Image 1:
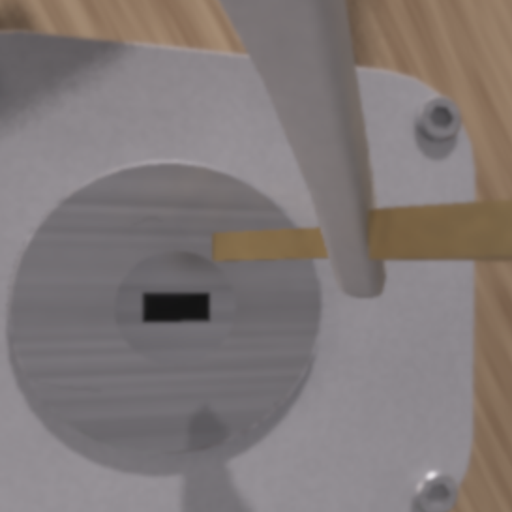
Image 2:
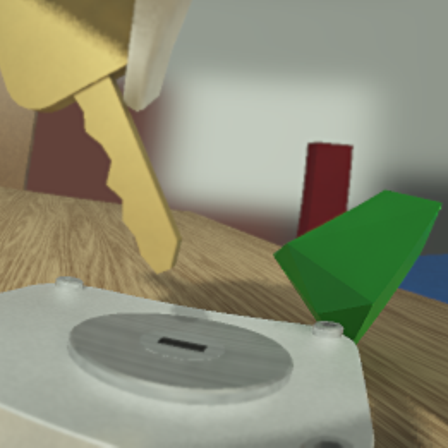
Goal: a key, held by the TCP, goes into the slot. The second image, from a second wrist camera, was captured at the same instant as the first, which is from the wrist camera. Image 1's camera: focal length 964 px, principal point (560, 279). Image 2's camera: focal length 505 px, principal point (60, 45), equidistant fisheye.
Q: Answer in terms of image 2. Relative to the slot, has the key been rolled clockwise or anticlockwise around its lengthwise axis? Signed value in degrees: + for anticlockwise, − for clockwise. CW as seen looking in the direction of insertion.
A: 1
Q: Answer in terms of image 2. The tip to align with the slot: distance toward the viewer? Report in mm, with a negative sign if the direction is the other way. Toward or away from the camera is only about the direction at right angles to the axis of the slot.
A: -5.5
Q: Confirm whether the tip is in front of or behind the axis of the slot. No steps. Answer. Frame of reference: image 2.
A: in front
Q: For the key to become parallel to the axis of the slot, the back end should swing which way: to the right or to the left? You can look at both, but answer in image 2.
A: right
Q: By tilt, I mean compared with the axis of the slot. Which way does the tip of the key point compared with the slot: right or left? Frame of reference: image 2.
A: Right
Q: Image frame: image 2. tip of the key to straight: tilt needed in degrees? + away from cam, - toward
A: +7°
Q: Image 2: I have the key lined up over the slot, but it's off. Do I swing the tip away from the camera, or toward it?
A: Away from the camera.
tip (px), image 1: (220, 248)
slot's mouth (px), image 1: (176, 307)
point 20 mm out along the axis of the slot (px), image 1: (204, 315)
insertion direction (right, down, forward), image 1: [-0.47, -0.01, 0.88]
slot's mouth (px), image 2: (182, 344)
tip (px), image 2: (166, 269)
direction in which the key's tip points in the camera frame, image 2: [0.33, 0.84, -0.42]
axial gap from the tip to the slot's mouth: 11.9 mm
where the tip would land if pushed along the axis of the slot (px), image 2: (151, 353)
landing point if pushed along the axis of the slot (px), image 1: (202, 249)
